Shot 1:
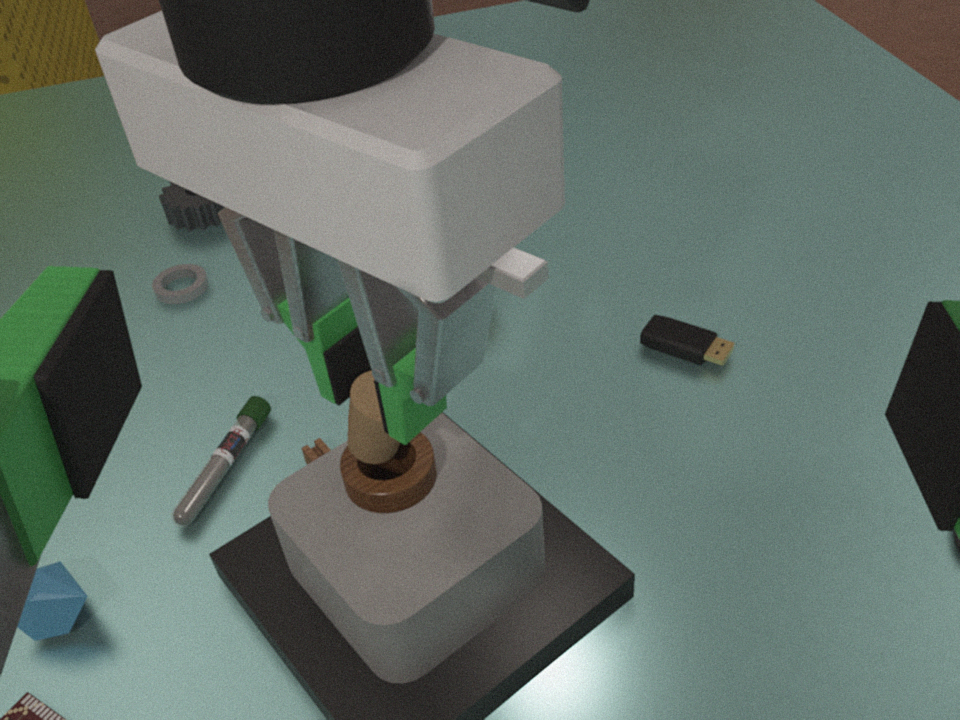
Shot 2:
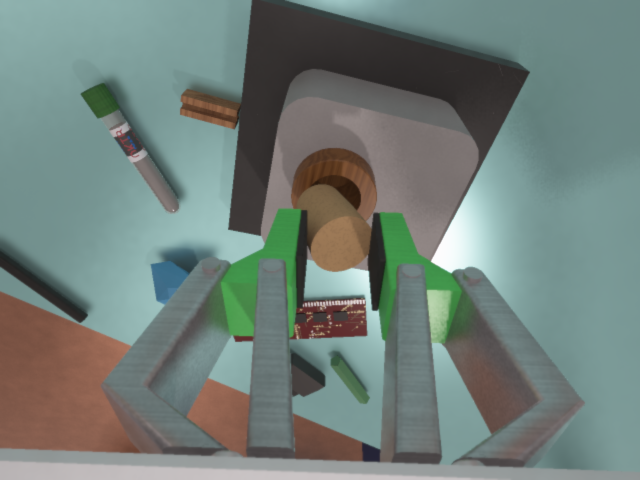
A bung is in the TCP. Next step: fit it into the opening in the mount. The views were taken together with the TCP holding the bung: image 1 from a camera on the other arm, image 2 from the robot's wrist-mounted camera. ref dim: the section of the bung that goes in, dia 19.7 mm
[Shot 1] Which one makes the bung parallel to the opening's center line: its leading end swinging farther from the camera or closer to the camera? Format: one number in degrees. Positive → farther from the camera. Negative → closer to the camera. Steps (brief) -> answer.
Leading end at (372,442)
10 mm back along its center line: (376,425)
If it were straight, that would be at (368,422)
The difference has a component of 4.1 px closer to the camera
At about 2.09 px/mm, that's 4.1 / 2.09 = 2.0 mm
Its back end leans asin(2.0 / 10) = 12° that way, so its leading end points farther from the camera
Answer: -12

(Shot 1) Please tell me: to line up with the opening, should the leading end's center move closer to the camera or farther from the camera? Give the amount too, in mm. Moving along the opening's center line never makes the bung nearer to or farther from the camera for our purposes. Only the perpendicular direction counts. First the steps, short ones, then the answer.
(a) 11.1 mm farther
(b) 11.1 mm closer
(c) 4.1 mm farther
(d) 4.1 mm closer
Shot 1: leading end at (372,442), opening at (386,457)
Shot 2: leading end at (319,205), opening at (334,199)
Let g be the gap along the axis, d the offset away from shot 1's camera, and s the offset to the right in shot 1
s ≈ -3.5 mm
In shot 1 it looks 6.1 mm out along the axis: 0.69 g + 0.73 d + 0.01 s = 6.1
In shot 2 it looks 2.5 mm out along the axis: 0.53 g - 0.53 d - 0.66 s = 2.5
Solving: g = 4.5 mm, d = 4.1 mm
Answer: d

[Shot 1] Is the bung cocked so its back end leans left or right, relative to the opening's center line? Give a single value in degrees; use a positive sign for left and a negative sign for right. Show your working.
Leading end at (372,442)
10 mm back along its center line: (376,425)
If it were straight, that would be at (368,422)
The difference has a component of 7.4 px right
At about 3.01 px/mm, that's 7.4 / 3.01 = 2.5 mm
Its back end leans asin(2.5 / 10) = 14° that way, so its leading end points left
Answer: -14
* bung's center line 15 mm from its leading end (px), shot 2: (331,226)
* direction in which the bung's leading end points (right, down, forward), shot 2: [-0.29, -0.54, 0.79]
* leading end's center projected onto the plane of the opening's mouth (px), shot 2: (319,199)
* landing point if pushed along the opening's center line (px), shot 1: (374,451)
